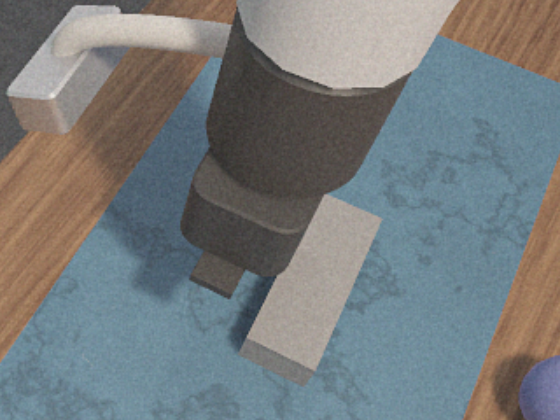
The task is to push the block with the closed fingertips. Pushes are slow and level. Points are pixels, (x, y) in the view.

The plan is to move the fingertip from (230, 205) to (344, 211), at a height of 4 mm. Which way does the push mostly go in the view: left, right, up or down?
right

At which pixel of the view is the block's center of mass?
(311, 285)

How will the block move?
It slides, and turns clockwise by about 20° (seen from above).
